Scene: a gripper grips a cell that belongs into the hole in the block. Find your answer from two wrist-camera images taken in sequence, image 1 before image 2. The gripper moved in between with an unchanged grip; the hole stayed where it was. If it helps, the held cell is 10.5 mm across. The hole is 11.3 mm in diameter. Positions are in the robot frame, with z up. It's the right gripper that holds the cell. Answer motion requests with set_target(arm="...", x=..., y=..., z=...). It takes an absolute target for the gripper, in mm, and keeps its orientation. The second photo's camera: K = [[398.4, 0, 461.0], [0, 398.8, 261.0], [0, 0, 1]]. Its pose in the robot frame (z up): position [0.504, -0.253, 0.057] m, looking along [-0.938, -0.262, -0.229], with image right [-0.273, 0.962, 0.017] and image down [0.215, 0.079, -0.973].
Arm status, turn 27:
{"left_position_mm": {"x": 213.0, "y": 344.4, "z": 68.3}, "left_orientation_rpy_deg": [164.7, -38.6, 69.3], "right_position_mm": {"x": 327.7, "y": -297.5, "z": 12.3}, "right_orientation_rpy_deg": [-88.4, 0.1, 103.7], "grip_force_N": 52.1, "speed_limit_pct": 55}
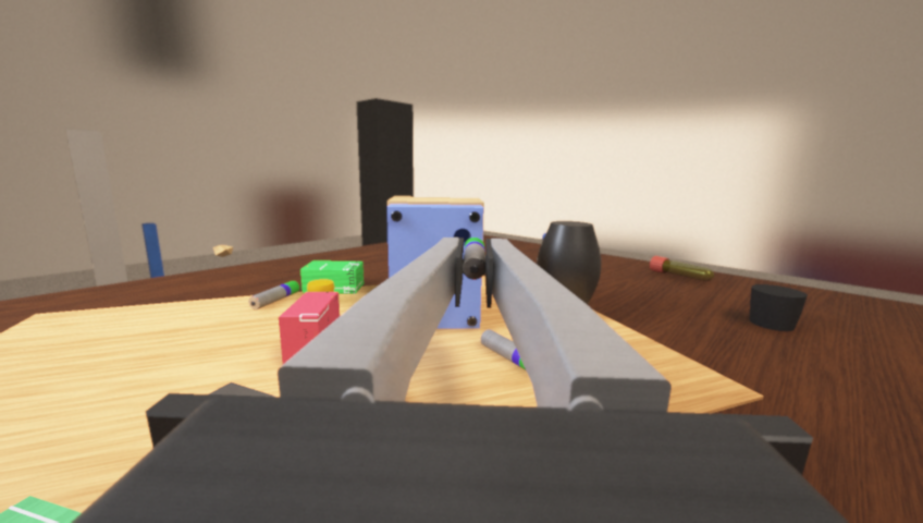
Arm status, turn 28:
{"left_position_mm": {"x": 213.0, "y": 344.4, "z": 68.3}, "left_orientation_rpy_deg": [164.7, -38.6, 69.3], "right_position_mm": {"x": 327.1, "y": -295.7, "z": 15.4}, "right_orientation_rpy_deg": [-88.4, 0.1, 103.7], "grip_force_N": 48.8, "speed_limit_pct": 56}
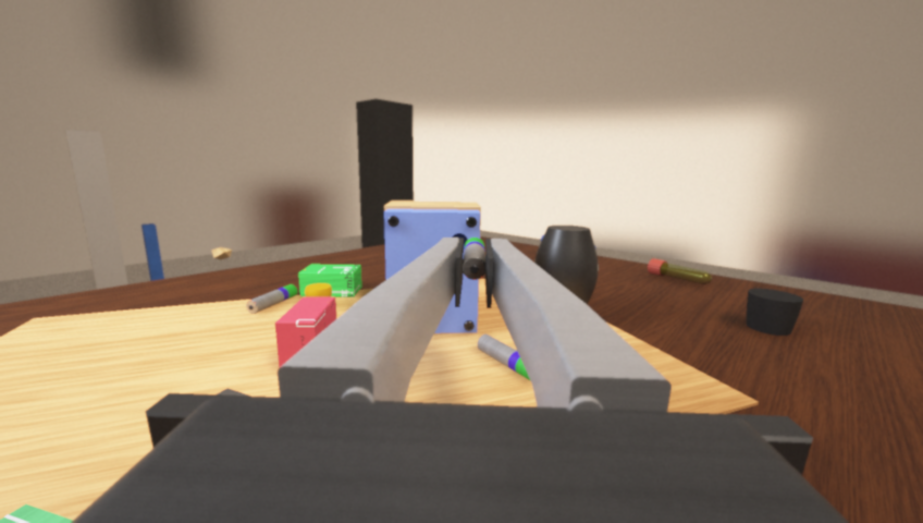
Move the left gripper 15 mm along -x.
set_target(arm="left", x=198.0, y=344.4, z=68.3)
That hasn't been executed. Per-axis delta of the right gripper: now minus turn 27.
{"x": -0.6, "y": 1.8, "z": 3.1}
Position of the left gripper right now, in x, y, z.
{"x": 213.0, "y": 344.4, "z": 68.3}
